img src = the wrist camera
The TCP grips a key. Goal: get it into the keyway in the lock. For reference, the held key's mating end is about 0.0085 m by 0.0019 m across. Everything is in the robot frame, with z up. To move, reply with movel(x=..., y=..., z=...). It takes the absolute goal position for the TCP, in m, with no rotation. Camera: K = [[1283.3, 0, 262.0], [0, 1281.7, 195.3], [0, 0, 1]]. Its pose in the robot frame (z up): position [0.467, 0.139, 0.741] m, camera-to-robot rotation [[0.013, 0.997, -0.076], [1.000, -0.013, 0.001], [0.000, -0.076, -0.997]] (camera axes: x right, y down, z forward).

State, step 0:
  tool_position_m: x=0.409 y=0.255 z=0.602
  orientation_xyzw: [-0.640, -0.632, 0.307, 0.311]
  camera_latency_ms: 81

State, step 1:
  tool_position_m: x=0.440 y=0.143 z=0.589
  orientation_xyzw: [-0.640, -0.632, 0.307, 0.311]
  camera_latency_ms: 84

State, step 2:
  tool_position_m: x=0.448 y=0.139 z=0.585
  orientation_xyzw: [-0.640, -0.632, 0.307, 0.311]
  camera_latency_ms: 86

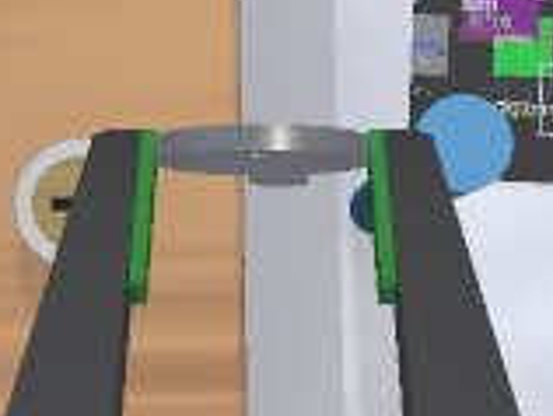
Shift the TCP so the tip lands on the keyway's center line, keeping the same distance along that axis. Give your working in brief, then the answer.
Now at x=0.448 y=0.139 z=0.585
Move by x=0.002 y=-0.030 z=0.000
x: 0.448 + 0.002 = 0.450
y: 0.139 - 0.030 = 0.109
z: 0.585 + 0.000 = 0.585
Answer: movel(x=0.450, y=0.109, z=0.585)

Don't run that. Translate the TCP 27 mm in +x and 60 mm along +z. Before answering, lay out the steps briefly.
Now at x=0.448 y=0.139 z=0.585
Move by x=0.027 y=0.000 z=0.060
x: 0.448 + 0.027 = 0.475
y: 0.139 + 0.000 = 0.139
z: 0.585 + 0.060 = 0.645
Answer: movel(x=0.475, y=0.139, z=0.645)

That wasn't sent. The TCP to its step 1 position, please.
movel(x=0.440, y=0.143, z=0.589)
